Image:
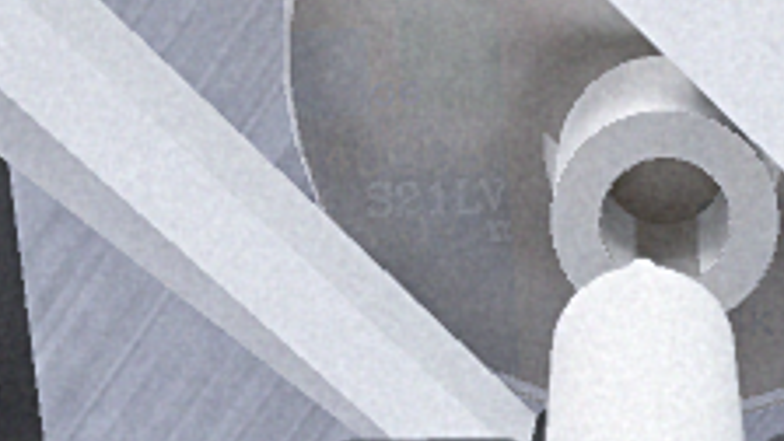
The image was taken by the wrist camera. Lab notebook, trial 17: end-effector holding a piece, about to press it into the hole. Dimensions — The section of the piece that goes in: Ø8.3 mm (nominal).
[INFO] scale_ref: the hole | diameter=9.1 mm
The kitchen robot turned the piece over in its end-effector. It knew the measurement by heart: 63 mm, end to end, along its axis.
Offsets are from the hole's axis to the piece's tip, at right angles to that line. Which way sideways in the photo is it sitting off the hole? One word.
left
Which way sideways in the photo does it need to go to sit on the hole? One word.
right
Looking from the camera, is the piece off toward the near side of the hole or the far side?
Near side
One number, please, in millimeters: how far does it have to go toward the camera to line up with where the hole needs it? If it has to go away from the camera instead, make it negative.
-3.4 mm
